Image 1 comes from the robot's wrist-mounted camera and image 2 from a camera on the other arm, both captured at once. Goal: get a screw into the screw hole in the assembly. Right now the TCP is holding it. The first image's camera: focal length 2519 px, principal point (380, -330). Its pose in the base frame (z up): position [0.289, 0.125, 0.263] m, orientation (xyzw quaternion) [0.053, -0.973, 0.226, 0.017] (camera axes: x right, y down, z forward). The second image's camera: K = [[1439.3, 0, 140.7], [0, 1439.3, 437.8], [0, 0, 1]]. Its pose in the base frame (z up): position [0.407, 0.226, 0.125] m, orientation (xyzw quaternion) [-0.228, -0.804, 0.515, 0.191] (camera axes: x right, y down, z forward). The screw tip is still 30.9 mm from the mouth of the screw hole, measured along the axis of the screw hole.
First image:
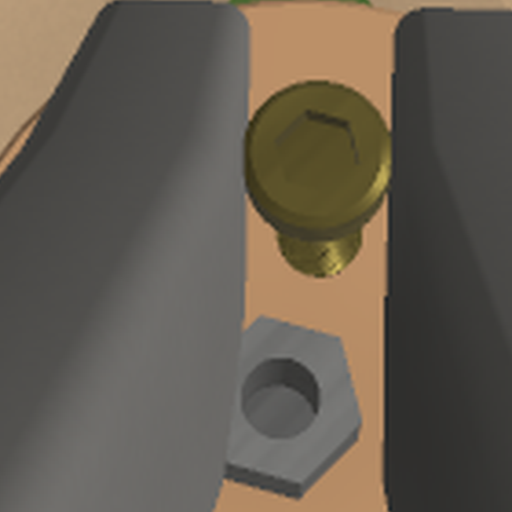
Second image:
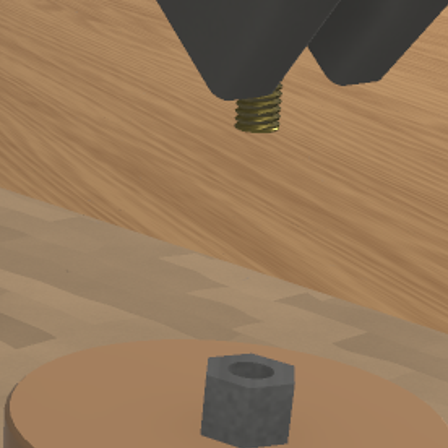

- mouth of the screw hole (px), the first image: (280, 398)
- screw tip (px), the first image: (319, 236)
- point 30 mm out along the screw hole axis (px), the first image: (289, 319)
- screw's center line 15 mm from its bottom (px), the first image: (317, 179)
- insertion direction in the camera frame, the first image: [-0.06, 0.44, 0.90]
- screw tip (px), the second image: (256, 128)
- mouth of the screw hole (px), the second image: (250, 370)
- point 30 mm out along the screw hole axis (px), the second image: (275, 145)
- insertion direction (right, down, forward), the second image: [-0.07, 0.92, 0.40]
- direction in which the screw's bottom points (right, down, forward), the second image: [-0.04, 0.91, 0.42]
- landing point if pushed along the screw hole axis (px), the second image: (233, 354)
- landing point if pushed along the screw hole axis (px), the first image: (306, 327)
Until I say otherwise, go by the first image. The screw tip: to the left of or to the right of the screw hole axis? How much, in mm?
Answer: right, 2.0 mm
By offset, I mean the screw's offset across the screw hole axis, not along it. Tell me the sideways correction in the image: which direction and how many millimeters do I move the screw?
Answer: Left, 2.0 mm
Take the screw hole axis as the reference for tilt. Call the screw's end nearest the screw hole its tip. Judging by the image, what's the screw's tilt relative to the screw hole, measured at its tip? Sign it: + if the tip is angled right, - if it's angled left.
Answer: 2°
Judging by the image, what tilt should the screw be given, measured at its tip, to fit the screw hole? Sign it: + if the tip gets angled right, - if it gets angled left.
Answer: -2°
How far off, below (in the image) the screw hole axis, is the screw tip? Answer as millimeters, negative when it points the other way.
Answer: -5.5
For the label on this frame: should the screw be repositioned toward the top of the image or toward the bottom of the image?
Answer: Bottom
